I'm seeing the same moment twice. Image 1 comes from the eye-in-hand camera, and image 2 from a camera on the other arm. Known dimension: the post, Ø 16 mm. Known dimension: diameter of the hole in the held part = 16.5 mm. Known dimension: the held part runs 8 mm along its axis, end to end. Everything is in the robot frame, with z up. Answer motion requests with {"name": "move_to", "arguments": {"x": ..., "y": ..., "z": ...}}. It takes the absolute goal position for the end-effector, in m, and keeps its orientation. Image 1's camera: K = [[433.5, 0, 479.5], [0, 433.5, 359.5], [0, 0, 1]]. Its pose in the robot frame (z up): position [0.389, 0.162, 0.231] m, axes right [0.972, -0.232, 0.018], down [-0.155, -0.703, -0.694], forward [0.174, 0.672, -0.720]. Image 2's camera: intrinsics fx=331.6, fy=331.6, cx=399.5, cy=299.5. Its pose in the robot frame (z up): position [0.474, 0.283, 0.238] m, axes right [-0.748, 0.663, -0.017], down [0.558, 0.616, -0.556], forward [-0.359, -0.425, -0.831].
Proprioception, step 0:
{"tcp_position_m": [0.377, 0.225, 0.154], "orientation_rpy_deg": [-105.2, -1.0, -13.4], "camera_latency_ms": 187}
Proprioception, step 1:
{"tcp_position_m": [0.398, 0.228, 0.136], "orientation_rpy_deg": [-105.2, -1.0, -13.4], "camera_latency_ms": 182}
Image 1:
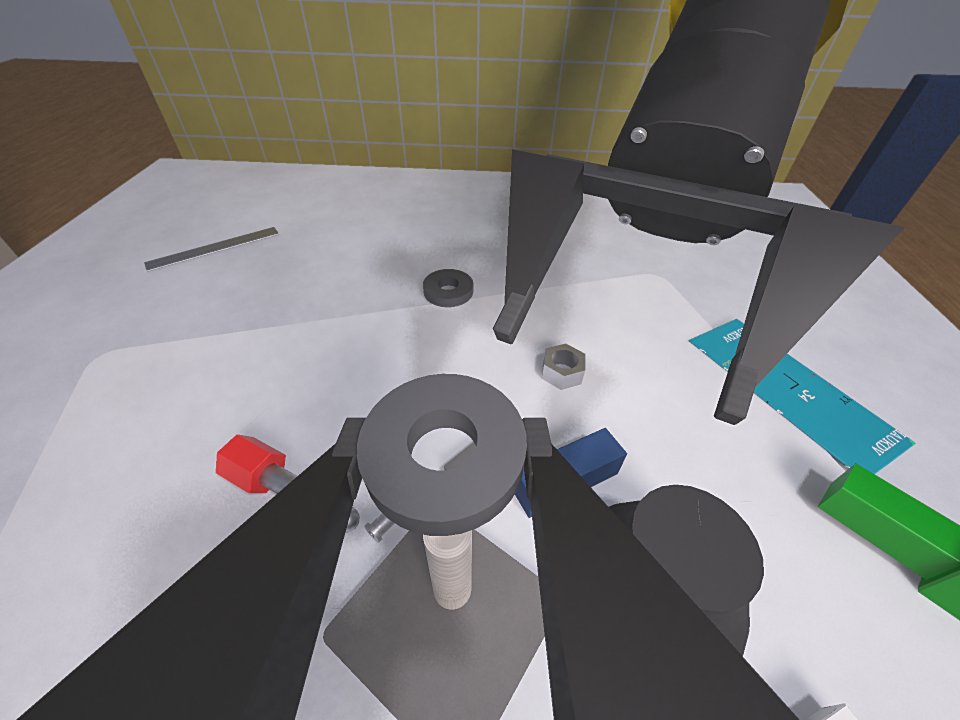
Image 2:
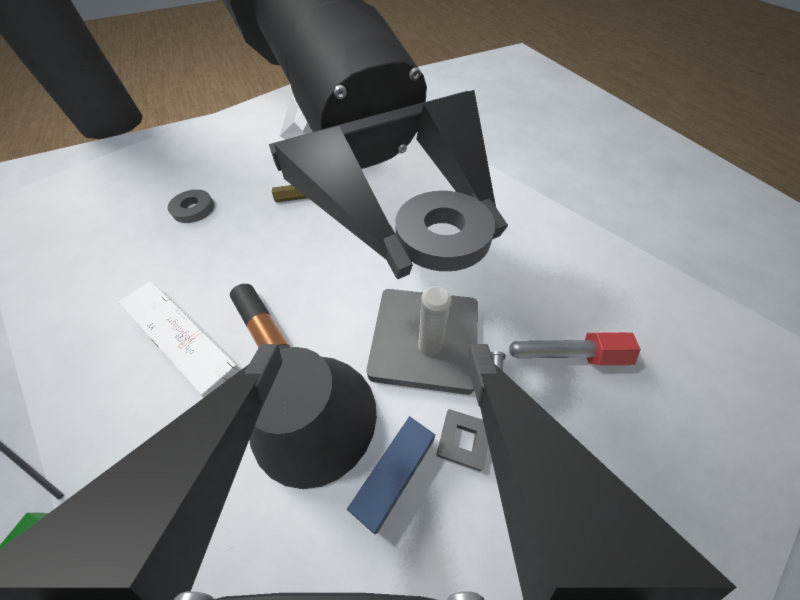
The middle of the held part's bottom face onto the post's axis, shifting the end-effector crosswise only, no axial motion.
{"name": "move_to", "arguments": {"x": 0.397, "y": 0.228, "z": 0.136}}
